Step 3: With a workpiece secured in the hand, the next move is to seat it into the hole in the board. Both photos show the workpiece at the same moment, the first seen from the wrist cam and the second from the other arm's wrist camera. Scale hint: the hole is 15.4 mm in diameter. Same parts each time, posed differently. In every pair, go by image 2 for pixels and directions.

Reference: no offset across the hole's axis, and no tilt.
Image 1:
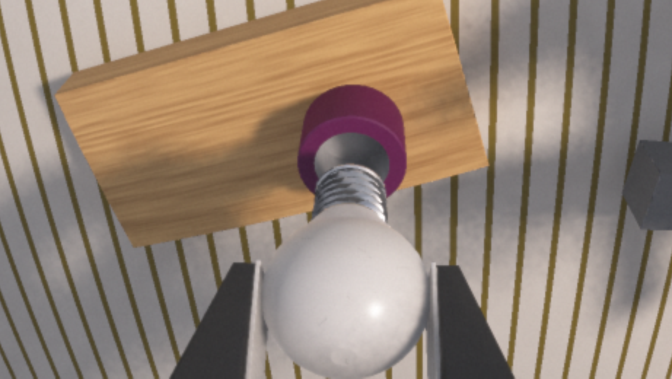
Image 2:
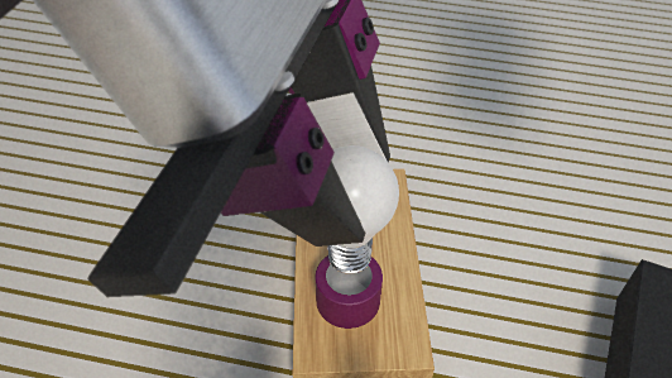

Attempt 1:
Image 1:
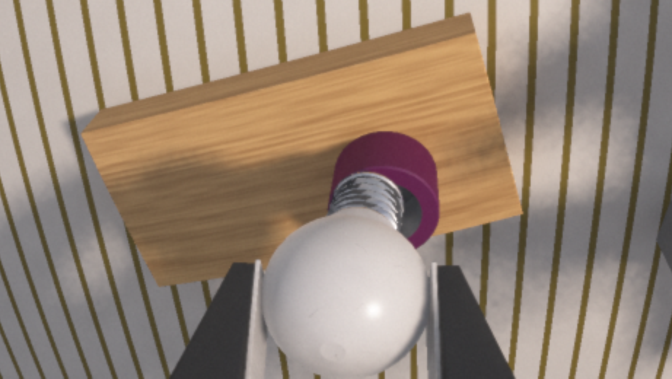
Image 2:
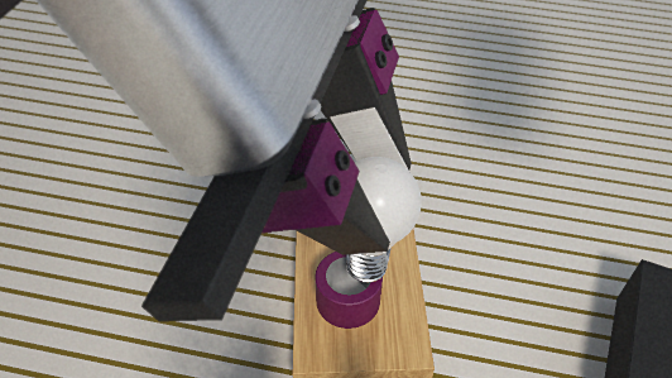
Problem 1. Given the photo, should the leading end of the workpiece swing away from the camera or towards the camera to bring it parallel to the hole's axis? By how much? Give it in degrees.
away, 3.4°
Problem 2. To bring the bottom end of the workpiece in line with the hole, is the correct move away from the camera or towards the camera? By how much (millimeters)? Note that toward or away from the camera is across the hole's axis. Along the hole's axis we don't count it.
towards, 1.7 mm

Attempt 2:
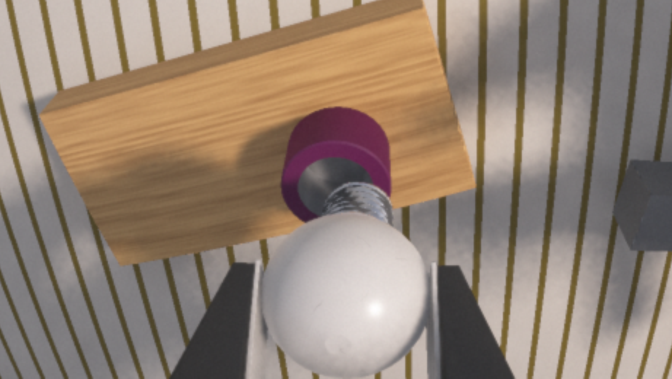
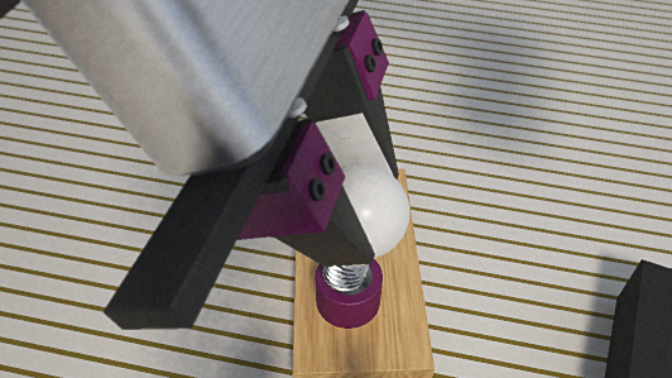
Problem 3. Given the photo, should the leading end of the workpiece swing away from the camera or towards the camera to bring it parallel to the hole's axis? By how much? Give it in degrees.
away, 0.8°
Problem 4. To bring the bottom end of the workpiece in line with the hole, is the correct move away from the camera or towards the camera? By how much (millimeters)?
away, 4.5 mm

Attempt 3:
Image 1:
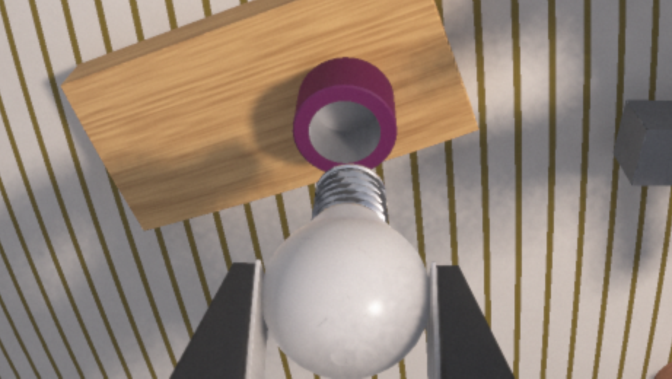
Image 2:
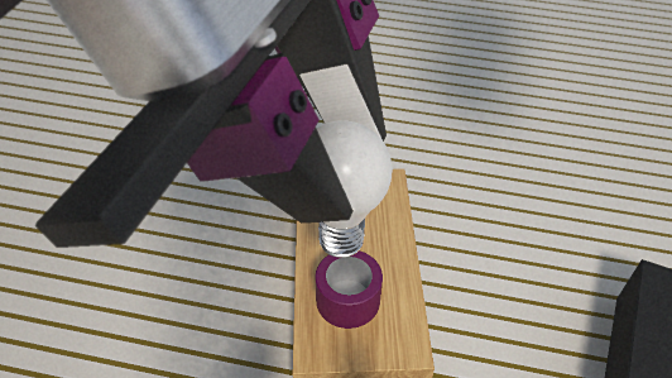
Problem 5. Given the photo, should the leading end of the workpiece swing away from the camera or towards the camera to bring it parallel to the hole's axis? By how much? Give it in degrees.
away, 0.7°
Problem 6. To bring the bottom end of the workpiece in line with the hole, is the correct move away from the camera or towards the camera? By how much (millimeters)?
away, 0.7 mm

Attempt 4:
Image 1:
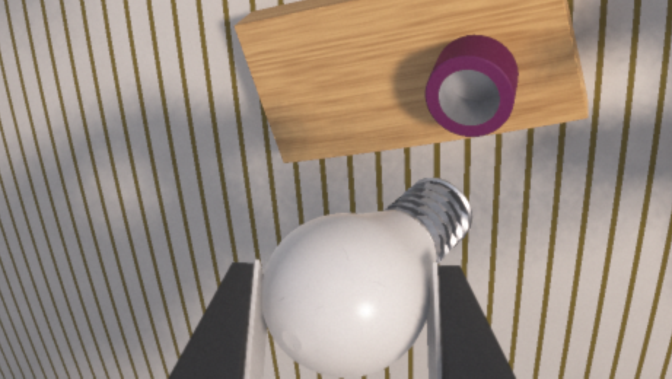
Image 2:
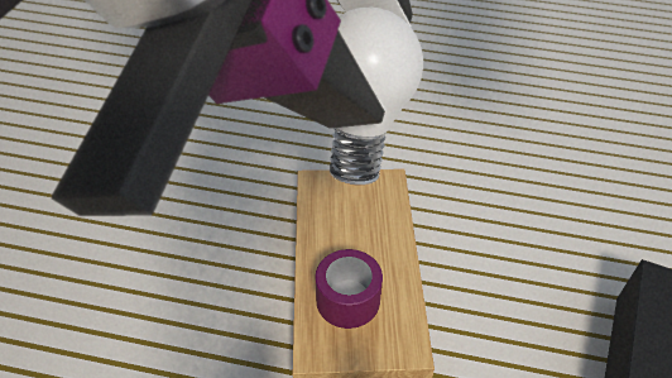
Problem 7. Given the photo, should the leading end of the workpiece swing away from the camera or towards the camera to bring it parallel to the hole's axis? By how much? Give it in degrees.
away, 19.3°
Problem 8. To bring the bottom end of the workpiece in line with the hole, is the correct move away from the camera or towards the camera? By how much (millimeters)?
away, 2.0 mm

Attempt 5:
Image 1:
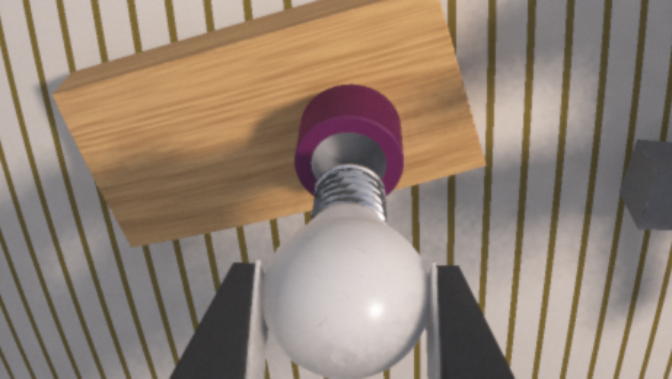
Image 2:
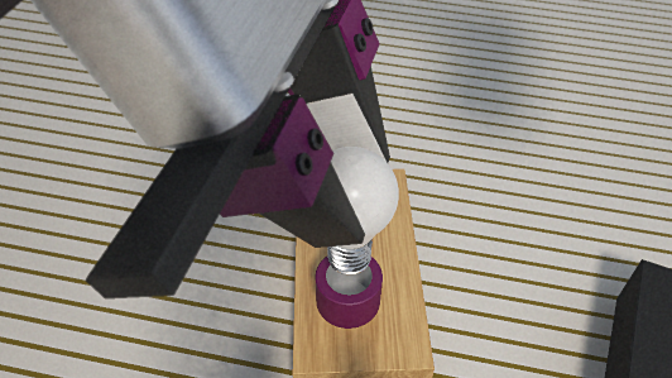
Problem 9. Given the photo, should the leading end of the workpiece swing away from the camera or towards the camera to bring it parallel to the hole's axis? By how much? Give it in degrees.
towards, 0.1°
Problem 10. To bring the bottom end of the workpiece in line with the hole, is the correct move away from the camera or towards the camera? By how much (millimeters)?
away, 0.5 mm
